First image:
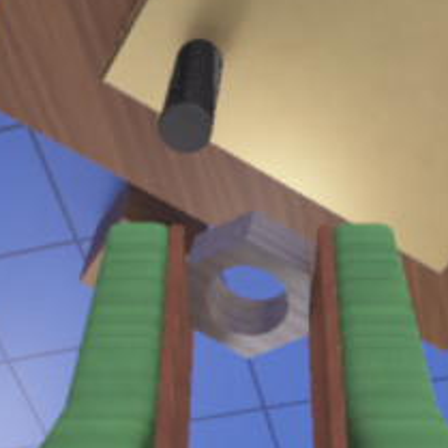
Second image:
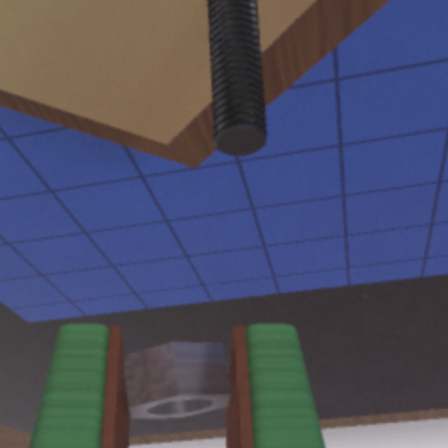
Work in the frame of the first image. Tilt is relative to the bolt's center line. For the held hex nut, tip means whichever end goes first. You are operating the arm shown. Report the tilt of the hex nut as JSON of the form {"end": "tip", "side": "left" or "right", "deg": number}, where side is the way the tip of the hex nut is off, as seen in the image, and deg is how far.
{"end": "tip", "side": "right", "deg": 6}

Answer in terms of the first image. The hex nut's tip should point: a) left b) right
a

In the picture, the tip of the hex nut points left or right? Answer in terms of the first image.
right

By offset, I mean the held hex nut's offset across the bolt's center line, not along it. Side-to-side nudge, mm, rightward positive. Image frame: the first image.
-10.7 mm
